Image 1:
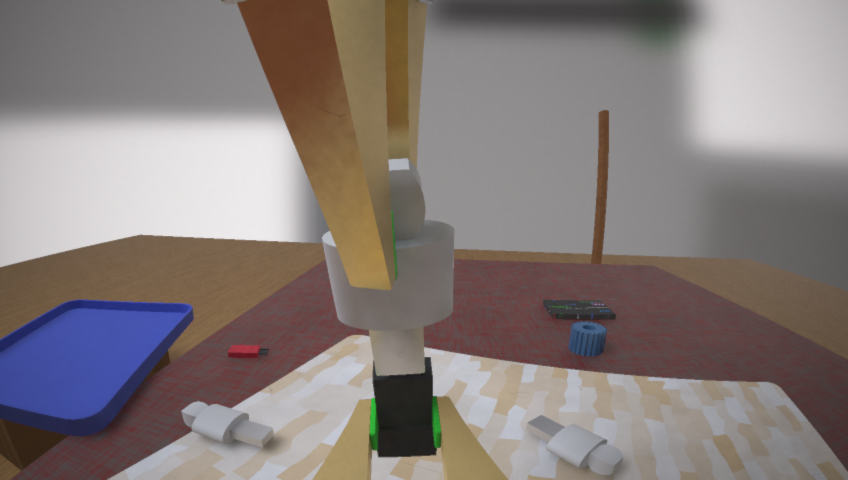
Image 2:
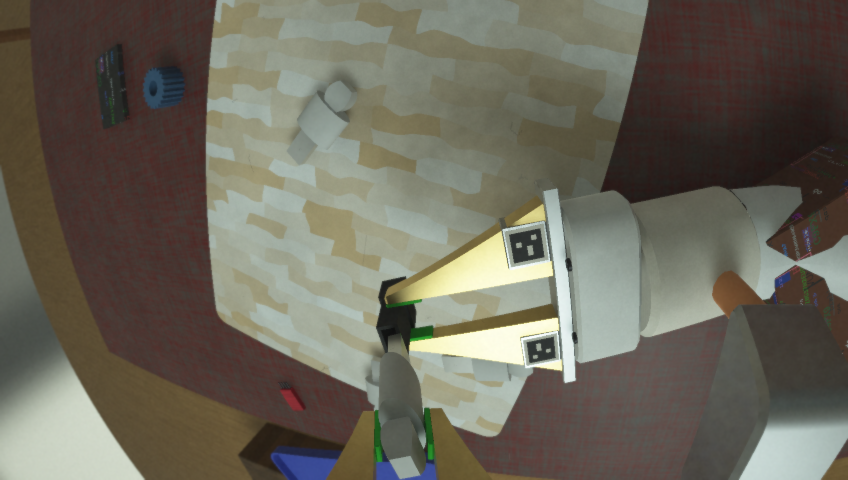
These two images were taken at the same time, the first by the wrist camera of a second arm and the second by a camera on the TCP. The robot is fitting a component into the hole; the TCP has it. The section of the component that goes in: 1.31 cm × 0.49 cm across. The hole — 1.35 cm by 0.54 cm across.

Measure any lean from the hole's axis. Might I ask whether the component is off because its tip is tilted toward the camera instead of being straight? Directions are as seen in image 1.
No
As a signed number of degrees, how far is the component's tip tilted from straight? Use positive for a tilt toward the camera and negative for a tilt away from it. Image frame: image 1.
-5°
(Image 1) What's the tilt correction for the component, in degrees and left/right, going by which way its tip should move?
2° left
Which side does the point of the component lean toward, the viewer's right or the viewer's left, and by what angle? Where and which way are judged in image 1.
The viewer's right, 2°
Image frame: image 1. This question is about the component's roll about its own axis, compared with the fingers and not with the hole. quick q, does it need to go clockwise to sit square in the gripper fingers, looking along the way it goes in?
yes
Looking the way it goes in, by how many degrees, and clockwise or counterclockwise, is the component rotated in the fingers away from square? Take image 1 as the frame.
It's rotated 14° counterclockwise away from square.
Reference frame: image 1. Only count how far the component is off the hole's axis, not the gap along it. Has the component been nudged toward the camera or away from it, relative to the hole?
Toward it
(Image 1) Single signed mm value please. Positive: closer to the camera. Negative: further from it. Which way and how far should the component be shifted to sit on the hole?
-2.8
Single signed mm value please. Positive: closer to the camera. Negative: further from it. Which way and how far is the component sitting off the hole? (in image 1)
2.8
